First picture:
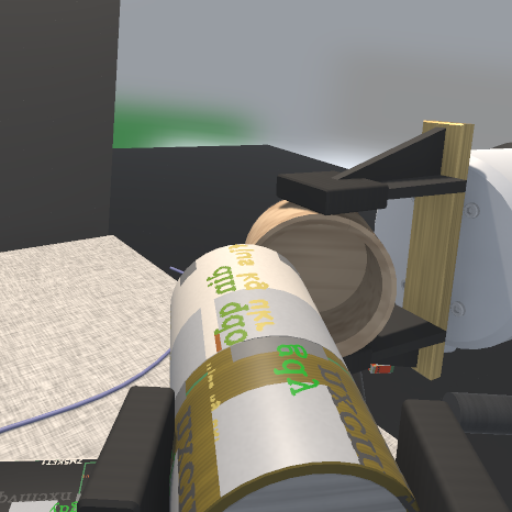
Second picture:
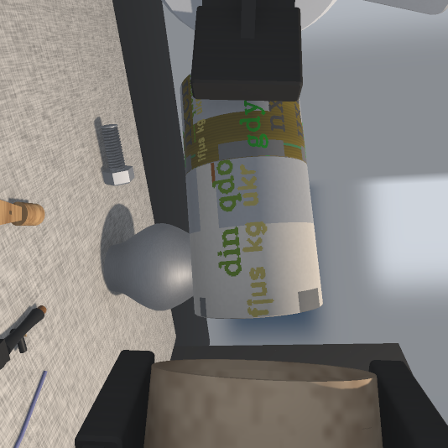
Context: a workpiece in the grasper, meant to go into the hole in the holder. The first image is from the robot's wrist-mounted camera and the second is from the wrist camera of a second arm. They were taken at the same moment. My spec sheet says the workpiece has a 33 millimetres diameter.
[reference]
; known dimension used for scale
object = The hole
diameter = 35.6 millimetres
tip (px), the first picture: [238, 305]
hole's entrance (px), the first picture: [317, 290]
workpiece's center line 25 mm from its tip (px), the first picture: [255, 373]
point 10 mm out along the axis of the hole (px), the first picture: [321, 306]
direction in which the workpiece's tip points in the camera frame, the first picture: [-0.16, -0.32, 0.93]
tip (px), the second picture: [258, 308]
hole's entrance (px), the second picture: [261, 367]
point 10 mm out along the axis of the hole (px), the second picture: [261, 314]
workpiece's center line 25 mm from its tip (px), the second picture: [249, 213]
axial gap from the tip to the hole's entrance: 13 mm
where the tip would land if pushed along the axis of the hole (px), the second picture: [257, 360]
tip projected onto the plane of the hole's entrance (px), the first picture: [241, 284]
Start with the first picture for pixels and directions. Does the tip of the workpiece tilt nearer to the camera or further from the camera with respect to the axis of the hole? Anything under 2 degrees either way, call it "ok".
nearer
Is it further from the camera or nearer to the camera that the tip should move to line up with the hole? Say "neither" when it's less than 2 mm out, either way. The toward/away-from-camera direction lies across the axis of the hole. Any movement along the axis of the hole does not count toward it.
further
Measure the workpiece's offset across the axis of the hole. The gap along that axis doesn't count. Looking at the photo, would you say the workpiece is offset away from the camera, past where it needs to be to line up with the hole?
No
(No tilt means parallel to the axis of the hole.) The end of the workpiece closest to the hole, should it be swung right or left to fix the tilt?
It should be swung right.
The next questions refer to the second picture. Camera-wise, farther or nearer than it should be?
Farther
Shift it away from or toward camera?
Toward
